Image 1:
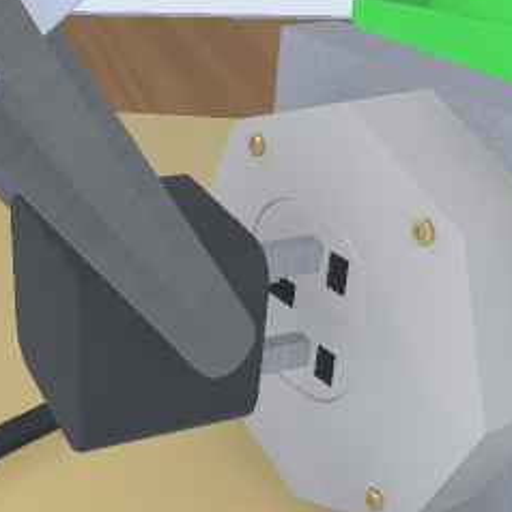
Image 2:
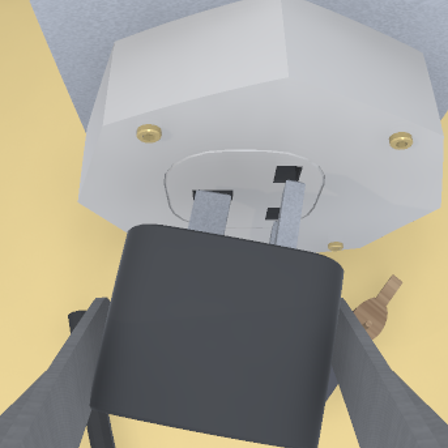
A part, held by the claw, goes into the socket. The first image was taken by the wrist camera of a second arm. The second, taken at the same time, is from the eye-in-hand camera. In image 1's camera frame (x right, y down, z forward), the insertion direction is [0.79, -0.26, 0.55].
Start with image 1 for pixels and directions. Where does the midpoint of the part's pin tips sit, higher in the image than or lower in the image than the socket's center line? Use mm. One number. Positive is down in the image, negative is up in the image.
-5.0
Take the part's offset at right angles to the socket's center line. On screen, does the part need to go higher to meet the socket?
No
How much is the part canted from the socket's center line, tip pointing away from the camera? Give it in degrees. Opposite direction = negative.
-9
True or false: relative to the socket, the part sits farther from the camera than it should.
False
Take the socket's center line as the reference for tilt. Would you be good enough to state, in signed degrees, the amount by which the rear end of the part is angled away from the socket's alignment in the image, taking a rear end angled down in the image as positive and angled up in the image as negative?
-6°
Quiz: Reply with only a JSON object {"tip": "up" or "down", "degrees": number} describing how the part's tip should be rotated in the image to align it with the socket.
{"tip": "up", "degrees": 6}
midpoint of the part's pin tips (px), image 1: (289, 280)
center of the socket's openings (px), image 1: (302, 302)
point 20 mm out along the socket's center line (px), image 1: (226, 324)
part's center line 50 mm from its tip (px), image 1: (56, 318)
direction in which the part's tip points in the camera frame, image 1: [0.89, -0.18, 0.42]
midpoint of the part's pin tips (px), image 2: (246, 200)
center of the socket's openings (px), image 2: (243, 195)
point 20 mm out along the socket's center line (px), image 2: (244, 272)
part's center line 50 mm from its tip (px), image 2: (205, 419)
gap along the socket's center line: 4.5 mm
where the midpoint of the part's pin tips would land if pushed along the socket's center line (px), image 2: (245, 183)
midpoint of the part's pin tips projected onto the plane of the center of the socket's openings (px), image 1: (305, 276)
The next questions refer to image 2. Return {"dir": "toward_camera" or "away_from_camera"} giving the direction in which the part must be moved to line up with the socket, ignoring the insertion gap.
{"dir": "away_from_camera"}
